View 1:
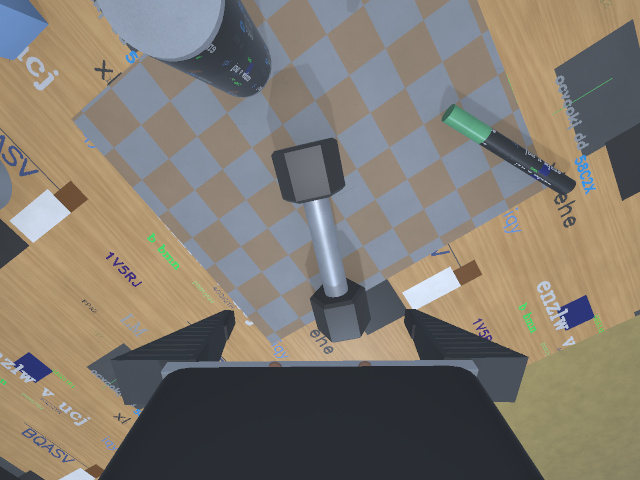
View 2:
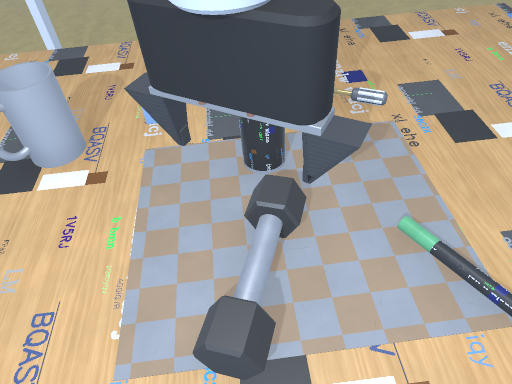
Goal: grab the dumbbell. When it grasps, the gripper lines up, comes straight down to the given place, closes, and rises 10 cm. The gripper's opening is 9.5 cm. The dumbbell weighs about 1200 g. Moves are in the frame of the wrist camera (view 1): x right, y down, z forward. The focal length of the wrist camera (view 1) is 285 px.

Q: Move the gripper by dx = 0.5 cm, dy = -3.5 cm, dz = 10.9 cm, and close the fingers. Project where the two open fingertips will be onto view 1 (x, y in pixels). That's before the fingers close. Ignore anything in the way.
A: [275, 248] and [375, 248]

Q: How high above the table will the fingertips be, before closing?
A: 3.0 cm

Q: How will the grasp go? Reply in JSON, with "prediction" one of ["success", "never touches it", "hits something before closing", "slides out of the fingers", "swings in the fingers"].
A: {"prediction": "slides out of the fingers"}

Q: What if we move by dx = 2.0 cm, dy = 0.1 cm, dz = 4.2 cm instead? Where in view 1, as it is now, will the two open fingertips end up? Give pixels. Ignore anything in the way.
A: [281, 302] and [415, 301]

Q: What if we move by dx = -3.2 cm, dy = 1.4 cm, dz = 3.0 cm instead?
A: [199, 325] and [342, 324]

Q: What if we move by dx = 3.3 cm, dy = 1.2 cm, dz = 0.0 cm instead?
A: [294, 338] and [463, 337]

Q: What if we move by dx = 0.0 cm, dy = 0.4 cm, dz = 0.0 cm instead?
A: [234, 323] and [404, 322]

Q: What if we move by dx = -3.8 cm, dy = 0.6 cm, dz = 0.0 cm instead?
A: [167, 327] and [336, 326]

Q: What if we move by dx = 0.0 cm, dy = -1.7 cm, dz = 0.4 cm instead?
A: [236, 285] and [401, 284]

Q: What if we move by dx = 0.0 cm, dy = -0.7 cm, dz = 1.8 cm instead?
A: [243, 298] and [395, 297]

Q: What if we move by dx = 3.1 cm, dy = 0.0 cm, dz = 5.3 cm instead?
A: [297, 297] and [424, 296]
